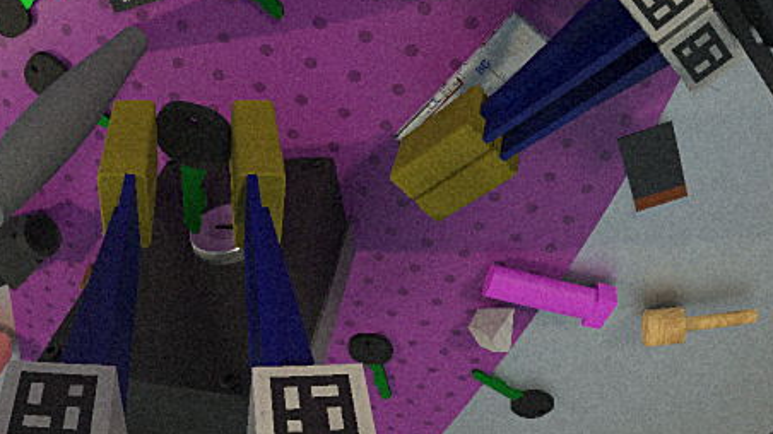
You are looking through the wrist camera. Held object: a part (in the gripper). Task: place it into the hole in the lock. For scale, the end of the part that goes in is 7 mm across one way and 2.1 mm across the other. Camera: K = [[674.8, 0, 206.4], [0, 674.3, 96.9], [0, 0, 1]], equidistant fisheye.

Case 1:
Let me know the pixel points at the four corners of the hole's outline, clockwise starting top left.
(217, 224), (237, 224), (235, 229), (215, 229)
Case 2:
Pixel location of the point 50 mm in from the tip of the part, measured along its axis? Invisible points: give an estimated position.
(193, 116)
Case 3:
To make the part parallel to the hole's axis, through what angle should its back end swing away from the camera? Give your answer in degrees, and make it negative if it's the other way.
+18
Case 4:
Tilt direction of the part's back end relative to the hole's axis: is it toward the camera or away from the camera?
Toward
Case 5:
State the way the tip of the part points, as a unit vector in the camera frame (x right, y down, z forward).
[0.00, 0.73, 0.68]
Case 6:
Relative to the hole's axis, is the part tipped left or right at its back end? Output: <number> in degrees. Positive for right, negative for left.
+11
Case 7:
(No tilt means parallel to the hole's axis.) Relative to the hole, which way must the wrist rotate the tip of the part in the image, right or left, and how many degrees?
Right, 11 degrees
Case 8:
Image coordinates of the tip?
(196, 231)
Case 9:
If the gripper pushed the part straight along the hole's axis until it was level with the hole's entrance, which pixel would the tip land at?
(205, 256)
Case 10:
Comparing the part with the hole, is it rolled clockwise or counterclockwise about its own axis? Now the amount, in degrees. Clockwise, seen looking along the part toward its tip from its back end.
Can't tell exactly from this view: probably between 25° clockwise and 7° counterclockwise. A closer look or another angle would help.
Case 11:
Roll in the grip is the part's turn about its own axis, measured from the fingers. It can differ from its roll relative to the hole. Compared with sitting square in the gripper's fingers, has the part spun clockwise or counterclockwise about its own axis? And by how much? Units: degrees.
Unclear from this view: probably between 31° clockwise and 1° counterclockwise. I'd look again from closer, or from another side.
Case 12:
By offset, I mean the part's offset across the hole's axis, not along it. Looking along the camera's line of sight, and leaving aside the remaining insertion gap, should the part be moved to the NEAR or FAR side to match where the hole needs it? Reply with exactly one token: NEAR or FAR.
FAR
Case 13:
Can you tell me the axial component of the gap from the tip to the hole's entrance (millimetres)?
11.1 mm
